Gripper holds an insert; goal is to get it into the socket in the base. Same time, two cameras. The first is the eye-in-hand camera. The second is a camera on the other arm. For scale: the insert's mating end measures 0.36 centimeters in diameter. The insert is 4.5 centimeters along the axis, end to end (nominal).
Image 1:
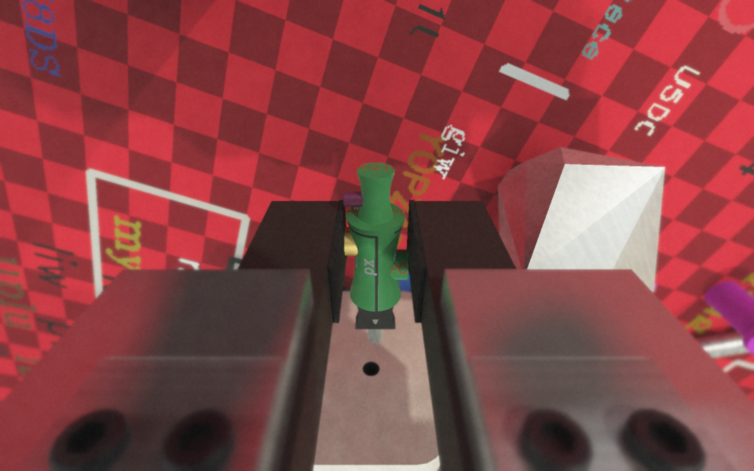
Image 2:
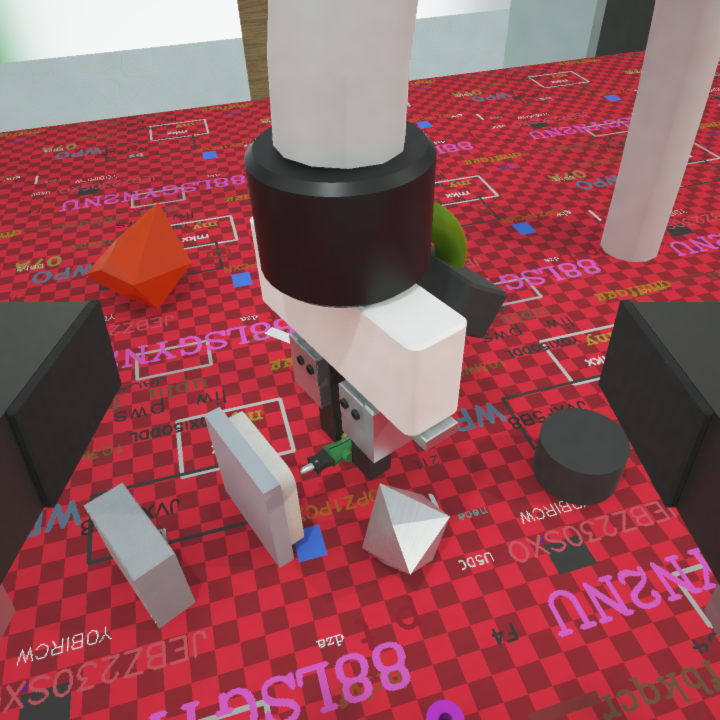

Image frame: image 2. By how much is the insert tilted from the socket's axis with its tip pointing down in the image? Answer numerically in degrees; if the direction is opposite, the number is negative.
0
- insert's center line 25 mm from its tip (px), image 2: (344, 447)
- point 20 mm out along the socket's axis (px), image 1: (370, 314)
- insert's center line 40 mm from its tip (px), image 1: (375, 197)
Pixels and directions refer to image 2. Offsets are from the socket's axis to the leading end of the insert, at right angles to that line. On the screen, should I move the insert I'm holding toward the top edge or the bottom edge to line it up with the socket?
top
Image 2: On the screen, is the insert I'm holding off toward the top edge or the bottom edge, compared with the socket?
bottom
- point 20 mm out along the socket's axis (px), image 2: (316, 461)
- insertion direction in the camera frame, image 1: [0.00, 0.83, 0.56]
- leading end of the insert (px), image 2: (300, 472)
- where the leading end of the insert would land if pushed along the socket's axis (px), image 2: (281, 483)
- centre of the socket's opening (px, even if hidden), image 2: (280, 482)
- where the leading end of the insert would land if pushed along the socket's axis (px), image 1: (375, 368)
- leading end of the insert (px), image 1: (375, 341)
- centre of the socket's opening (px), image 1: (371, 368)
